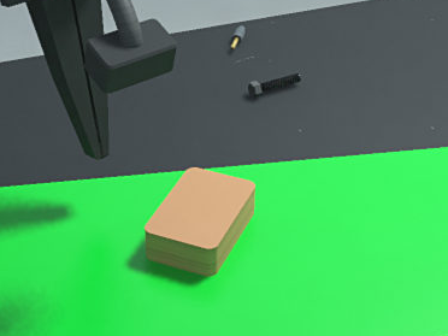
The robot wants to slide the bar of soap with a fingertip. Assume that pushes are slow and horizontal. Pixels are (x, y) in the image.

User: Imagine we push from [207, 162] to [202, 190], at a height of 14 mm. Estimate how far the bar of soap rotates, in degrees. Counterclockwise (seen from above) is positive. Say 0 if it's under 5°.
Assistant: 0
